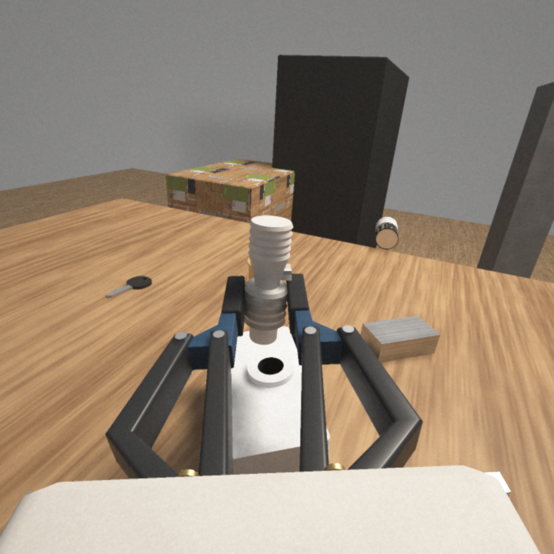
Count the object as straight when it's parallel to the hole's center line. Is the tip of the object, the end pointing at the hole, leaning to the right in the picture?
No
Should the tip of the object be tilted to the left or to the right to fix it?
The tip should be tilted to the right.
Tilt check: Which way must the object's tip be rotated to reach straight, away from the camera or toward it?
The tip must be rotated 2° away from the camera.
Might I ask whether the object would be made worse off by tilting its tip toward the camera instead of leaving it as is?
Yes
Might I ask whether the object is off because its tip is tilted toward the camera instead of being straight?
Yes
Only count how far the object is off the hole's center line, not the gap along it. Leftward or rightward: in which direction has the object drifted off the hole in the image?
Leftward
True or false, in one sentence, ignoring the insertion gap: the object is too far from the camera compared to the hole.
False, it is not too far from the camera.
